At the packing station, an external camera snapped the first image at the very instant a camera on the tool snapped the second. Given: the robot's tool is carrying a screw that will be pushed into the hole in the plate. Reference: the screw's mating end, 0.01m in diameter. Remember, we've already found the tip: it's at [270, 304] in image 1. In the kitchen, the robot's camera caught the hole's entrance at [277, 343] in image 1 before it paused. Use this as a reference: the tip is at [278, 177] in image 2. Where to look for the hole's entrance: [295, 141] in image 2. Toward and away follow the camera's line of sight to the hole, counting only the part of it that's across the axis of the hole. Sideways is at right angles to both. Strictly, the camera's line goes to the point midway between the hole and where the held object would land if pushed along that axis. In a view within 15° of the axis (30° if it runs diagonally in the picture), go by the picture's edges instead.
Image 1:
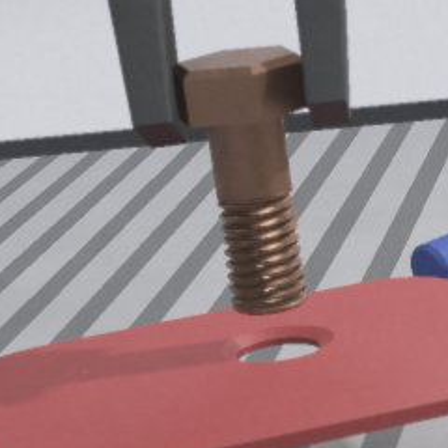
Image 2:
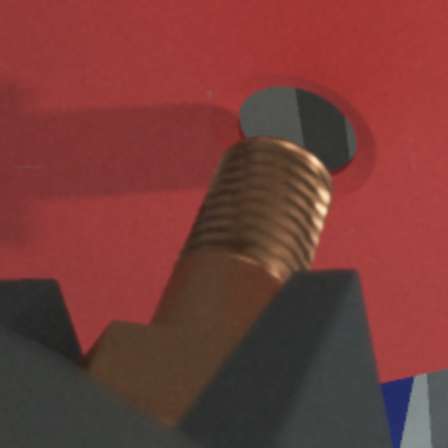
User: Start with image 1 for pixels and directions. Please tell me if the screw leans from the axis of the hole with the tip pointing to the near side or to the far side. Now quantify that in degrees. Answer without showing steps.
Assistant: 0°
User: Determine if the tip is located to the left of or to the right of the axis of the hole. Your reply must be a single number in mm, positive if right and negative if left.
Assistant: -0.3
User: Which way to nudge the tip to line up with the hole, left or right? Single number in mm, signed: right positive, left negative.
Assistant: +0.3
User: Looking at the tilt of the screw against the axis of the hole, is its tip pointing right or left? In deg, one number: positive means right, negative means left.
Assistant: 0
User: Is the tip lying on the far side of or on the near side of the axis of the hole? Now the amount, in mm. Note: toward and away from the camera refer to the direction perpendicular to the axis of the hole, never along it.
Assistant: 0.0 mm
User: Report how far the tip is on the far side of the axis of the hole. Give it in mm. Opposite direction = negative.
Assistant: 0.0
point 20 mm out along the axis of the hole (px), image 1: [256, 192]
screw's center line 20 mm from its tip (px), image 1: [248, 152]
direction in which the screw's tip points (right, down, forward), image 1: [0.13, 0.97, 0.20]
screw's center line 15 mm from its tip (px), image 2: [233, 297]
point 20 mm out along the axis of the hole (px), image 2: [237, 295]
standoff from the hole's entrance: 5.3 mm
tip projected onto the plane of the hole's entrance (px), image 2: [292, 141]
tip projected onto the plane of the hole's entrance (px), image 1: [275, 343]
